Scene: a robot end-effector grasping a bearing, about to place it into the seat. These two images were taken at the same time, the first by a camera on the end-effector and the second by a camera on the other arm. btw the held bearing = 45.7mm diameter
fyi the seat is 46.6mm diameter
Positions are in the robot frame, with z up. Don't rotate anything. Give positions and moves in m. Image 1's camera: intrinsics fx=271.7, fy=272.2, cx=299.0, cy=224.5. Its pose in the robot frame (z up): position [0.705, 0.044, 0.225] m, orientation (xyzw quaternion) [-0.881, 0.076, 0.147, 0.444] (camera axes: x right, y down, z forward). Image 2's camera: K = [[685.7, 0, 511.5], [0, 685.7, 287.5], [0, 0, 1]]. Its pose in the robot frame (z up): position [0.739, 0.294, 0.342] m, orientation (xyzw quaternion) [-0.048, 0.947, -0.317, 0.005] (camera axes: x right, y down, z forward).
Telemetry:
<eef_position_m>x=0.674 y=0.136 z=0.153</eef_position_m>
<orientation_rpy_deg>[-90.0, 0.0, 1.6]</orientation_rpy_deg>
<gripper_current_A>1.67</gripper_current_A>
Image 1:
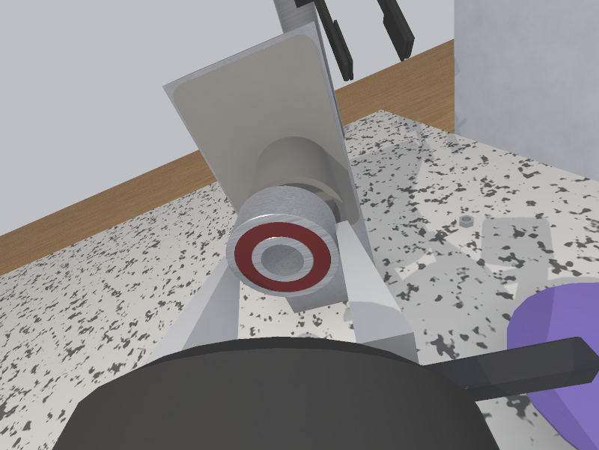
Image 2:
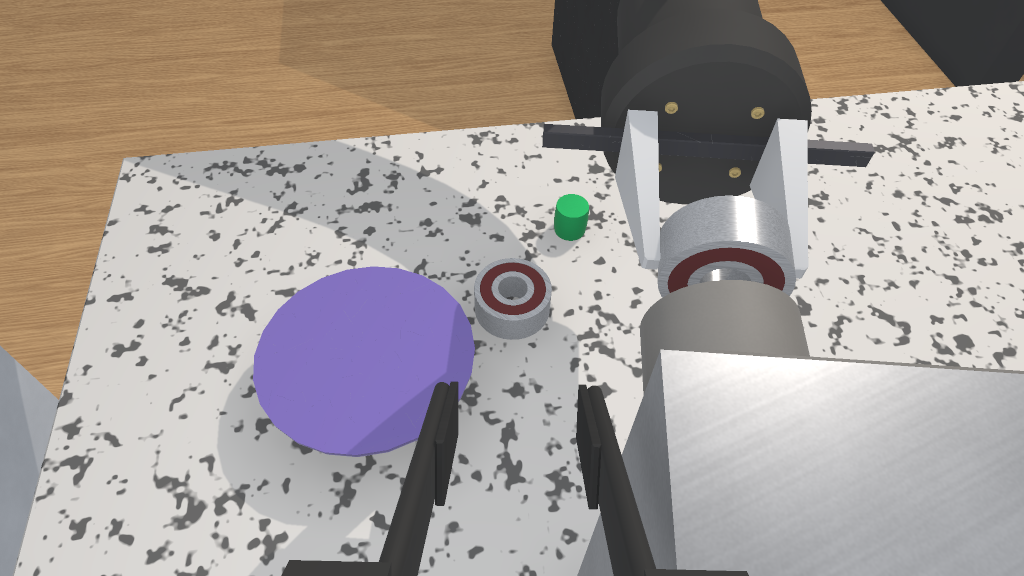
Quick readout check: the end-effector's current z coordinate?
0.153 m
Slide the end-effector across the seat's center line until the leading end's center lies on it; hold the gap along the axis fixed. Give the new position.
x=0.676 y=0.136 z=0.146
